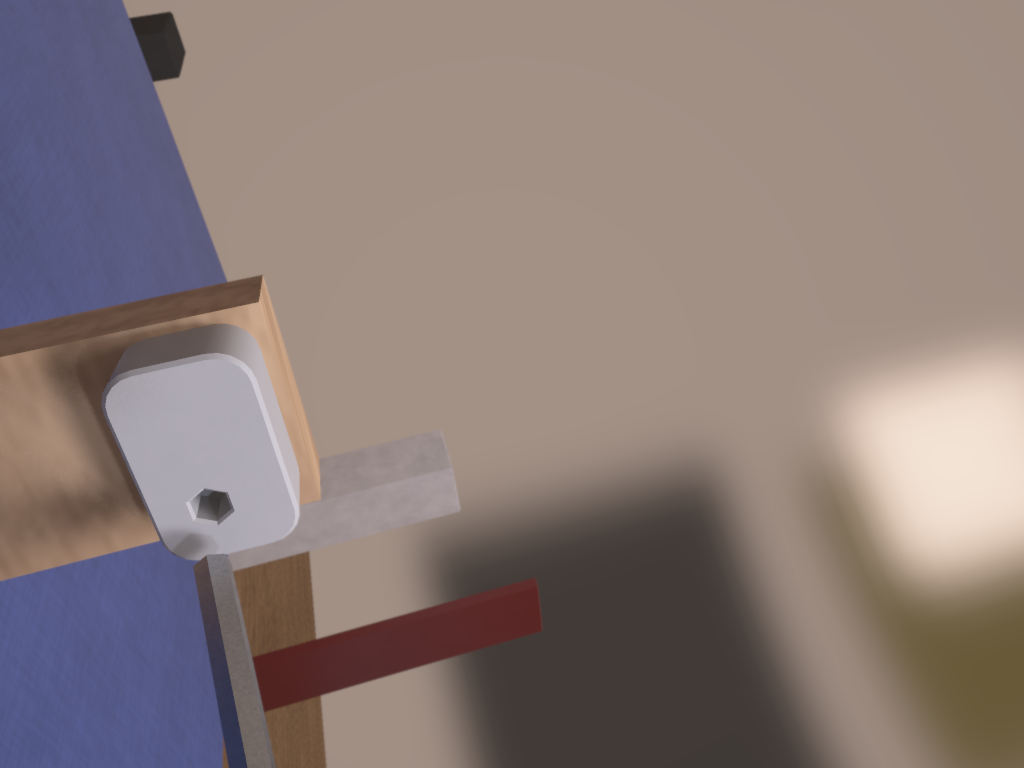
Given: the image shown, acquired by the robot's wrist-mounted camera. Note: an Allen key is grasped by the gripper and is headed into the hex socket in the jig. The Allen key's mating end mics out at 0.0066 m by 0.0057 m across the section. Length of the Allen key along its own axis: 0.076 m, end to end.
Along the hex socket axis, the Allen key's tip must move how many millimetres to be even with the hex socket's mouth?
5.8 mm
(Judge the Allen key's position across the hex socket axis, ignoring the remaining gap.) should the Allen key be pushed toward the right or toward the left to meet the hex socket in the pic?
toward the left
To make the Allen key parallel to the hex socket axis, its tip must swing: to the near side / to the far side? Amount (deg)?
Far side, 14°
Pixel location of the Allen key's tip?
(212, 563)
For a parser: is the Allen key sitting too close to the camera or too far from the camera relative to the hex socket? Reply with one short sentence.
It is too far from the camera.
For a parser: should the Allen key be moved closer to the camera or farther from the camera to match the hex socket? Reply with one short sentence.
It should be moved closer to the camera.
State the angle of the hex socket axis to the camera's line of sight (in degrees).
34°
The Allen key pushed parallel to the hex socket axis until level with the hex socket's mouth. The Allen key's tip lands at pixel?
(215, 543)
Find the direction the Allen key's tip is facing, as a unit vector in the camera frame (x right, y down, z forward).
[-0.41, -0.65, 0.64]
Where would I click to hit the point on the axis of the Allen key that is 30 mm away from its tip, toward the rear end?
(243, 720)
